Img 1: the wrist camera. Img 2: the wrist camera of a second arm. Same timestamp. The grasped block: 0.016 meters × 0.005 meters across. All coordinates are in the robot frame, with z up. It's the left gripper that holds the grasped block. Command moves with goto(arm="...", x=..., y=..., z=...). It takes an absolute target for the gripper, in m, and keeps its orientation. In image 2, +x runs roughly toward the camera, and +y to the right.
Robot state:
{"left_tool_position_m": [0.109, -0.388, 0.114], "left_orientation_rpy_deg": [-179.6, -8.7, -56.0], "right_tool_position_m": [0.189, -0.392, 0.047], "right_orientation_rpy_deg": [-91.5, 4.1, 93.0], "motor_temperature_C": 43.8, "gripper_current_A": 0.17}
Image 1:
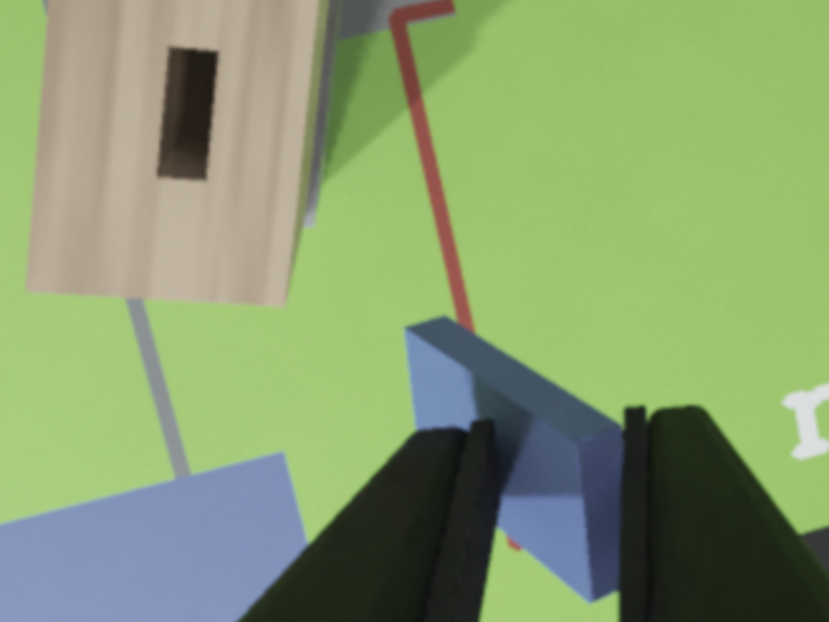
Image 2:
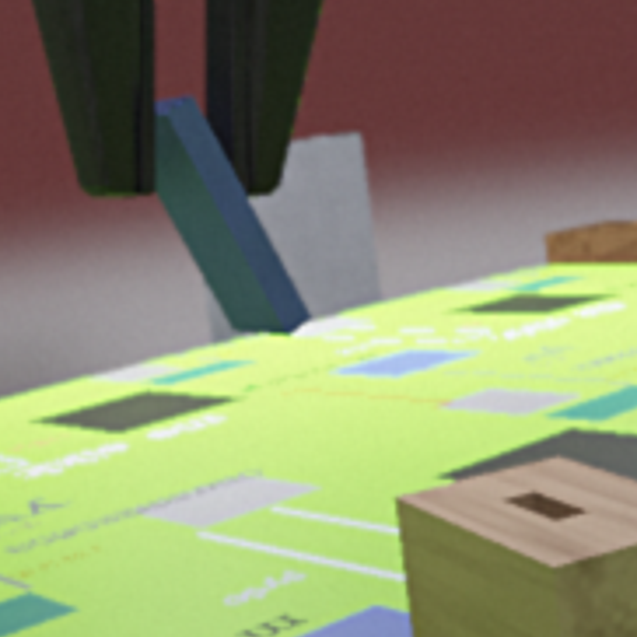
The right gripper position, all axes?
[0.189, -0.392, 0.047]
